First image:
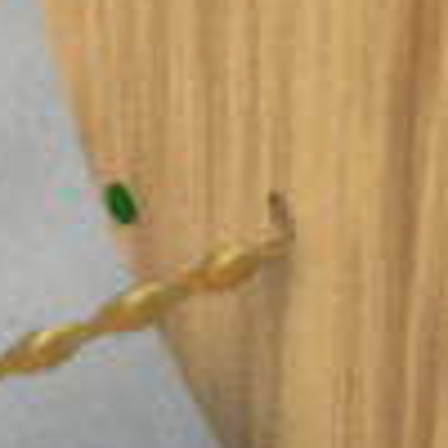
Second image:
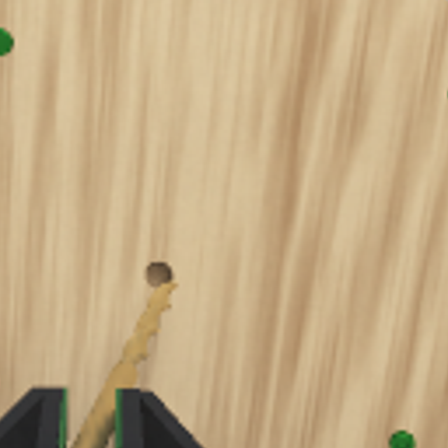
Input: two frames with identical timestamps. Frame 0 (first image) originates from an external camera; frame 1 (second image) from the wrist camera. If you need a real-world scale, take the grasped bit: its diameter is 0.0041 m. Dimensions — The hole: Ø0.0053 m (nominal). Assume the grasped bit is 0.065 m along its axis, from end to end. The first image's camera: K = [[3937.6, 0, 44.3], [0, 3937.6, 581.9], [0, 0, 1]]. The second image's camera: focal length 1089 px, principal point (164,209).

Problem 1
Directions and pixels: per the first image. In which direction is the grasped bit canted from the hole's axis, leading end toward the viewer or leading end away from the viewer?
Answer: Toward

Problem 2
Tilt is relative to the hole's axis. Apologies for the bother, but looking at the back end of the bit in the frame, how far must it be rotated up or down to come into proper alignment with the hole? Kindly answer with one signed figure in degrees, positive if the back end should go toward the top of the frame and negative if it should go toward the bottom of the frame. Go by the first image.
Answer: -2°

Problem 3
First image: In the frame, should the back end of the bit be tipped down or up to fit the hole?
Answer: down
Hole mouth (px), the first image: (282,217)
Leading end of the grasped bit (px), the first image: (278,246)
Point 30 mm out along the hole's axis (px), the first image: (26,339)
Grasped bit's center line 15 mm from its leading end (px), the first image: (148,304)
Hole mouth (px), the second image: (158,275)
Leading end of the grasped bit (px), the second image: (167,287)
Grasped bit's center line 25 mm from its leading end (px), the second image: (140,343)
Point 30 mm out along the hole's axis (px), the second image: (133,340)
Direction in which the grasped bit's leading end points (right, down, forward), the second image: [0.18, -0.29, 0.94]
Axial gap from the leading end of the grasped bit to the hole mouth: 1.7 mm
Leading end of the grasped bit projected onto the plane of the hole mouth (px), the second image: (169,284)
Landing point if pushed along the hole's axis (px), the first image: (293,240)
